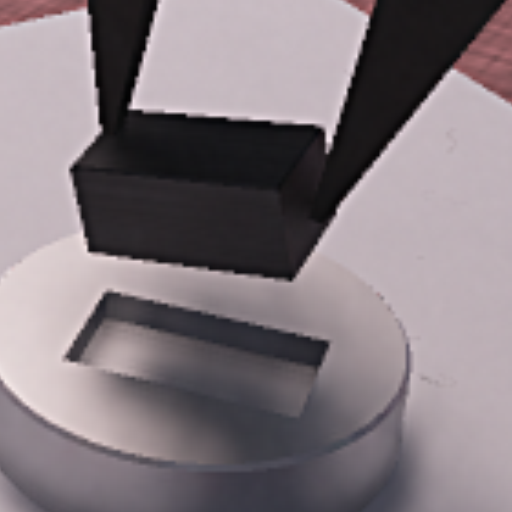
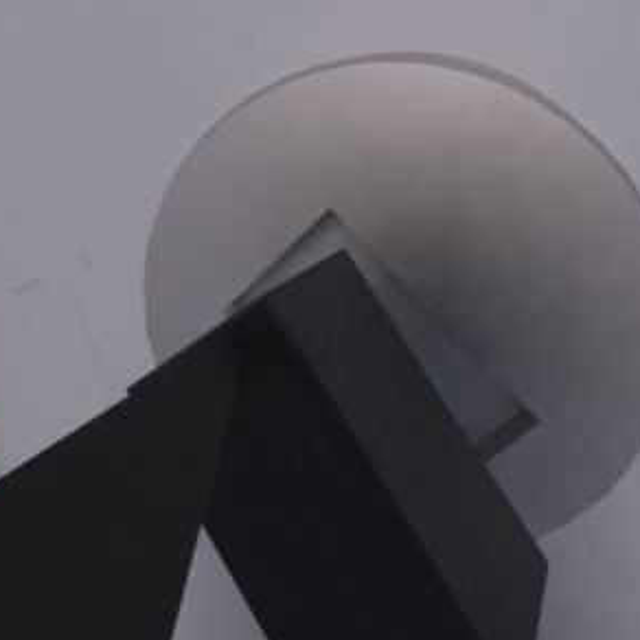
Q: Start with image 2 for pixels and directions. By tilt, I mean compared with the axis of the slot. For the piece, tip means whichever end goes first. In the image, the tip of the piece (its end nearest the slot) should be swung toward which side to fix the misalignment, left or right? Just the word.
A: left
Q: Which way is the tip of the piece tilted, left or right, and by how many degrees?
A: Right, 13 degrees
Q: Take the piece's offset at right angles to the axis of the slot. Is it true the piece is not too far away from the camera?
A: Yes
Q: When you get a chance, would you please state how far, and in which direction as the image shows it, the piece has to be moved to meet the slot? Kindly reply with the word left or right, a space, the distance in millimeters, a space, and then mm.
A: left 2.2 mm
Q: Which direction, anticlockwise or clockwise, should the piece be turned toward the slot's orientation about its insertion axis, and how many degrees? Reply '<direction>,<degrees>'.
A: anticlockwise,8
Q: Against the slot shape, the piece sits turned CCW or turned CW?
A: CW
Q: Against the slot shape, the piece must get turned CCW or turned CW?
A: CCW
